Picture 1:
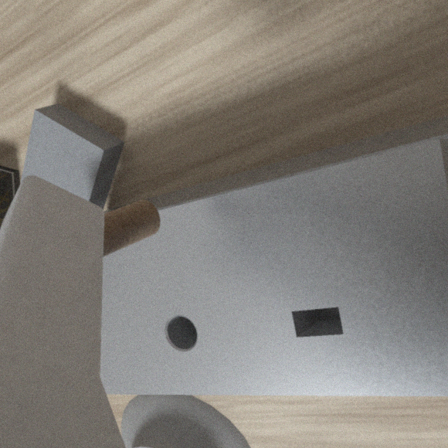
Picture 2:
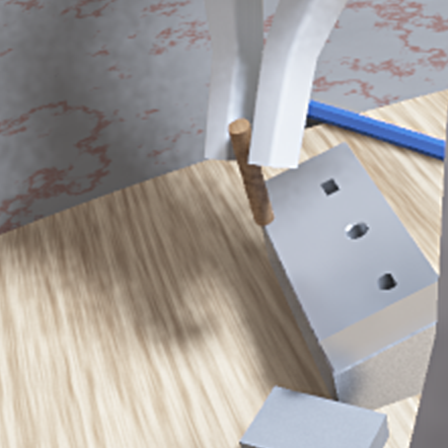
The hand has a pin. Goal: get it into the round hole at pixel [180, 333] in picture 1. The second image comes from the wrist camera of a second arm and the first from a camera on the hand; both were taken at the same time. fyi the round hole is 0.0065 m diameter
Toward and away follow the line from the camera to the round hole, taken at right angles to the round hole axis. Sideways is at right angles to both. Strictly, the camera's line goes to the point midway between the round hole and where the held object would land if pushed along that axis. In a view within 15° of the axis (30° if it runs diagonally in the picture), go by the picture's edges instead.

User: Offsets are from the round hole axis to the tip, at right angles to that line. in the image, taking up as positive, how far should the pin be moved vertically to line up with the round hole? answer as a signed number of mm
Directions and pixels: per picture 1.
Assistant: -21 mm
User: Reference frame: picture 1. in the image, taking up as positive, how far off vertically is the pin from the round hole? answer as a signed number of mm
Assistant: +21 mm
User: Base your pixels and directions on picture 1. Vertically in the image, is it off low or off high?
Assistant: High
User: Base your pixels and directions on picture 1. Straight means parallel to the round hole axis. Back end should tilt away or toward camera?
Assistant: toward
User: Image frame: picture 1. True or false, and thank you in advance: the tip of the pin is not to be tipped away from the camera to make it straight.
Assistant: False
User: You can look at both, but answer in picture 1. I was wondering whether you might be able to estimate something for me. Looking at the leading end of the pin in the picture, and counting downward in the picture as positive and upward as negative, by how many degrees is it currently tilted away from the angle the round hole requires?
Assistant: -6°
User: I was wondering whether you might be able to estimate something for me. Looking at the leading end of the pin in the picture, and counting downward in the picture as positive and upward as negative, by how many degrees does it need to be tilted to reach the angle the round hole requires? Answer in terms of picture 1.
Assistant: +6°
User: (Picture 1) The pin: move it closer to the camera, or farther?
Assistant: Farther
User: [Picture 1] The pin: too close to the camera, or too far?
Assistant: Too close
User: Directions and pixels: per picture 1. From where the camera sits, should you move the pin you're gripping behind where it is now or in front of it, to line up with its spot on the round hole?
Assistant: Behind
